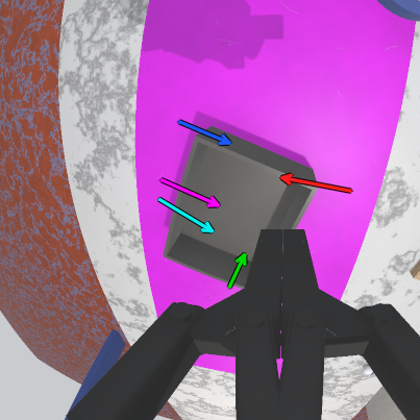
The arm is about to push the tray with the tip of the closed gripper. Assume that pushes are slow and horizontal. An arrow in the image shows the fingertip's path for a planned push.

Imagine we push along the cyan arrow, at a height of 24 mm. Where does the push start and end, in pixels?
From (159, 199) to (212, 230)

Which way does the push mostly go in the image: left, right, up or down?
right

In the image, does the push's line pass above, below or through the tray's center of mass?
Below it

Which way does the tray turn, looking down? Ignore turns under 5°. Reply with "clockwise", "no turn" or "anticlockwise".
anticlockwise
